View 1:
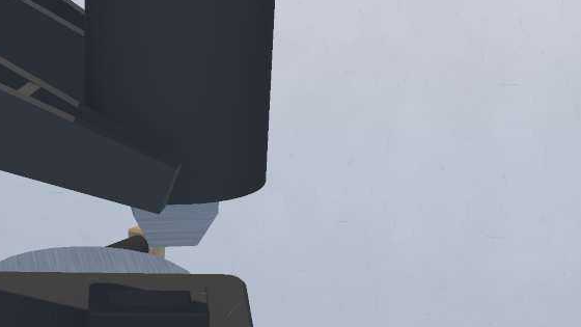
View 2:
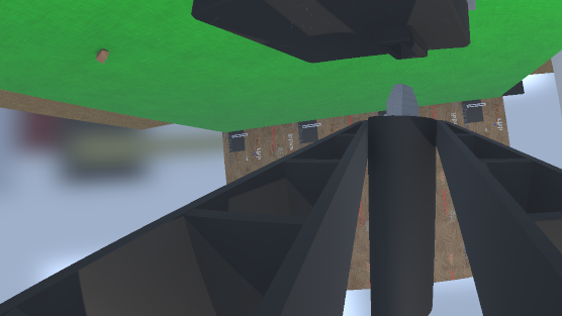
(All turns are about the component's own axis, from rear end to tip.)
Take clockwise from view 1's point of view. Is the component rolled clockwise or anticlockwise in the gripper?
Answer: Anticlockwise

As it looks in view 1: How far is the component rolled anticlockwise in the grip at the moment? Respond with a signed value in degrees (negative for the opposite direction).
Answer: 27

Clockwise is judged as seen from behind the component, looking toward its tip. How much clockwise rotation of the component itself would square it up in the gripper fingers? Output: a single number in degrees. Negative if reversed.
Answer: 27

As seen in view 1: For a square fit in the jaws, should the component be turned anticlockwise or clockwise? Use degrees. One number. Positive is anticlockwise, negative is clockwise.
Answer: -27
